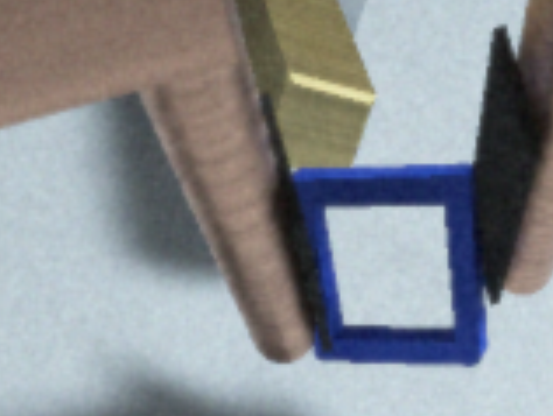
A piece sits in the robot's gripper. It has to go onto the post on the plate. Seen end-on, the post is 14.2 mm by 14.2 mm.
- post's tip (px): (320, 132)
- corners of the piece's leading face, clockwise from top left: (293, 168), (477, 161), (488, 351), (326, 347)
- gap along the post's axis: 0.0320 m
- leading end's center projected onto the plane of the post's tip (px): (345, 129)
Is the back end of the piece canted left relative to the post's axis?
yes
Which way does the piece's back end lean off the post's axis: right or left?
left
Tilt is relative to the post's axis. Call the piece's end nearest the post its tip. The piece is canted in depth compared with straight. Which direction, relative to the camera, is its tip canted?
Away from the camera
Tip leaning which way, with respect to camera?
Away from the camera.
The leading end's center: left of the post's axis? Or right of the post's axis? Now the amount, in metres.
right, 0.0037 m
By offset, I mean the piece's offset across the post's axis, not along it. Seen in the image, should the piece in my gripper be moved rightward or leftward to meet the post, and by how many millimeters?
Leftward, 3.7 mm
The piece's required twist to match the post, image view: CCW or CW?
CW
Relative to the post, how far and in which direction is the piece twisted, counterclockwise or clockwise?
It's twisted 29° counterclockwise.
